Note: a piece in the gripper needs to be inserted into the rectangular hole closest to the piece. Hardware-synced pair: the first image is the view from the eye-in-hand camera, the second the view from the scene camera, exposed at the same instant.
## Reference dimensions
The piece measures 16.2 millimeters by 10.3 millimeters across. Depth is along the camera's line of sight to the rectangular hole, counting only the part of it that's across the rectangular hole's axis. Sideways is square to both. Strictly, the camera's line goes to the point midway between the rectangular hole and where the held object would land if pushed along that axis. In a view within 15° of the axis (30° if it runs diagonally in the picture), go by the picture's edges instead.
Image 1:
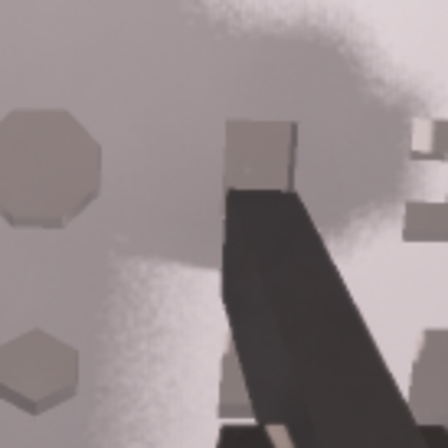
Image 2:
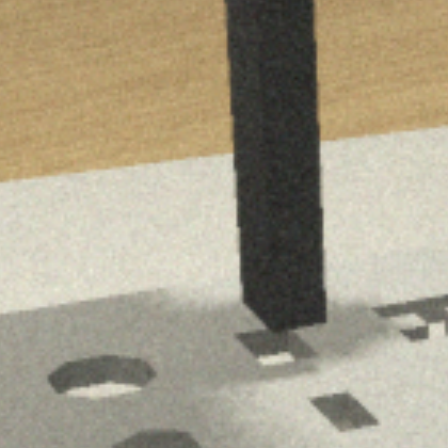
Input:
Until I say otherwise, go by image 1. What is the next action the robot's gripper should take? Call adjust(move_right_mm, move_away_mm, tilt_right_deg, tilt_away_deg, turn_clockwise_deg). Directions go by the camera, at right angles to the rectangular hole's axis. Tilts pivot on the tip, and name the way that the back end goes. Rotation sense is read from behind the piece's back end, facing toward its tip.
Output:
adjust(4.6, -6.3, 1, 0, 0)
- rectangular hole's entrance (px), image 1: (259,174)
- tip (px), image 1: (257,242)
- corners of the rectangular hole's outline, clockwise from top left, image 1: (226,119), (298,122), (290,228), (219,226)
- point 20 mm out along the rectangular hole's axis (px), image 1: (279,213)
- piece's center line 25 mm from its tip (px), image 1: (282,304)
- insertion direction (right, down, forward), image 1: [-0.03, -0.41, 0.91]
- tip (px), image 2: (283,312)
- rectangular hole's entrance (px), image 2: (275,345)
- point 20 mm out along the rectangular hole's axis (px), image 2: (271,243)
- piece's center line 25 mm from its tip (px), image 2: (277,181)
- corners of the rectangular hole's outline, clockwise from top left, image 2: (232,334), (286,325), (319,355), (263,365)
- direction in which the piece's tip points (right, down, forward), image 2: [0.02, 0.92, 0.38]
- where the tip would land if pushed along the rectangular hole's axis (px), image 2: (285,360)
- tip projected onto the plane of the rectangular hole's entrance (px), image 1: (249,223)
